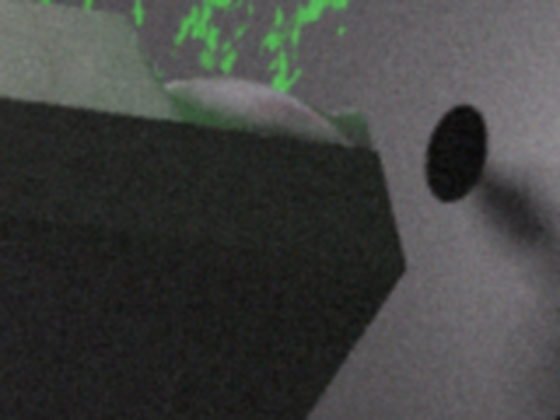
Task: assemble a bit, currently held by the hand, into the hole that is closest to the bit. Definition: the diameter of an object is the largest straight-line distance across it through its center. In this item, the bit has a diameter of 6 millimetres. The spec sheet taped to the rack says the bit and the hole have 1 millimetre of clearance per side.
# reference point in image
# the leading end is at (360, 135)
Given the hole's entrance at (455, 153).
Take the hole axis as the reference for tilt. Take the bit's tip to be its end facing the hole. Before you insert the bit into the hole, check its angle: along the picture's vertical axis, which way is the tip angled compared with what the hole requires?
Up

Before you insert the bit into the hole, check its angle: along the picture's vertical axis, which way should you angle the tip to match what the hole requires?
Down

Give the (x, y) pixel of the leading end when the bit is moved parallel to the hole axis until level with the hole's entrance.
(435, 158)

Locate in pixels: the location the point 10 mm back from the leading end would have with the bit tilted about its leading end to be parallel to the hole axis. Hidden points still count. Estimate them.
(251, 100)

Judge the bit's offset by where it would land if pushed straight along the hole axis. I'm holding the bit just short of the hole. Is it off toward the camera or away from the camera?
It's off away from the camera.

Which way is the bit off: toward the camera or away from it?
Away from the camera, 2.4 mm.

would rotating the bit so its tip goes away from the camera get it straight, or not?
yes

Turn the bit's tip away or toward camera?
away

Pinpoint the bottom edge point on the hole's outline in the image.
(442, 202)
